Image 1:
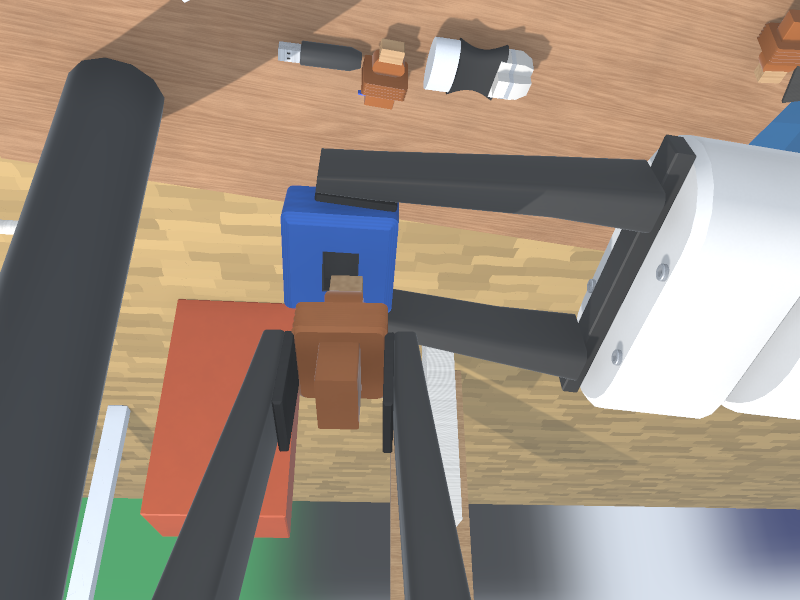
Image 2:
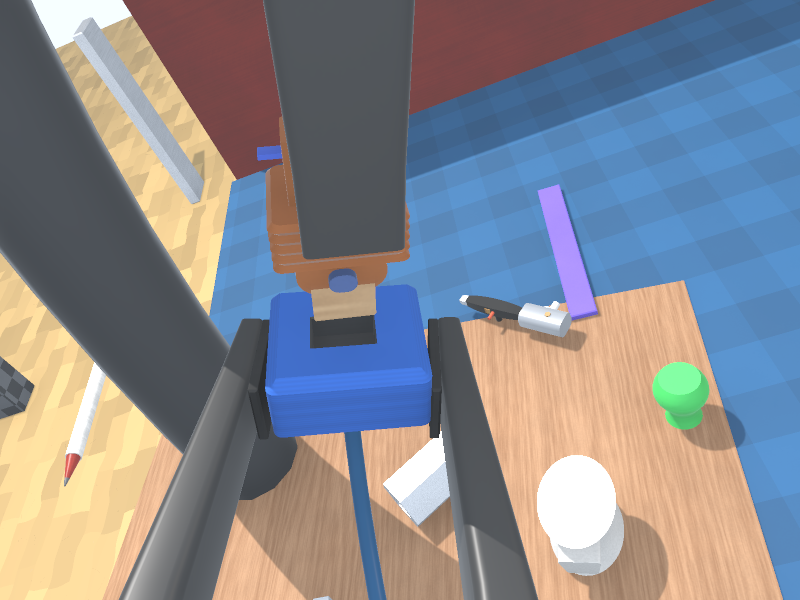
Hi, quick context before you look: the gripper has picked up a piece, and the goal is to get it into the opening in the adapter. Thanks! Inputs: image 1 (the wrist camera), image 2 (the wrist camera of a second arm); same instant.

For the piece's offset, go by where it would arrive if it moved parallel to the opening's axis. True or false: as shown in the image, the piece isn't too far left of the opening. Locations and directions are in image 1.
True
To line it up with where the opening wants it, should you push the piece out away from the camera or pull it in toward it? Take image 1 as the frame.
Push out
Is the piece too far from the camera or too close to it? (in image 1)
Too close to the camera, by 0.9 mm.
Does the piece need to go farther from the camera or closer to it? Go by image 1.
Farther from the camera, by 0.9 mm.
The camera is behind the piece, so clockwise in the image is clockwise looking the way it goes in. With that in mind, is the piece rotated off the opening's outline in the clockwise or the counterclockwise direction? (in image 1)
It's rotated off in the counterclockwise direction.
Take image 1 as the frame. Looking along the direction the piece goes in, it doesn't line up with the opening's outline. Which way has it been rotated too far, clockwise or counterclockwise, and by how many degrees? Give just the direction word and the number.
counterclockwise 3
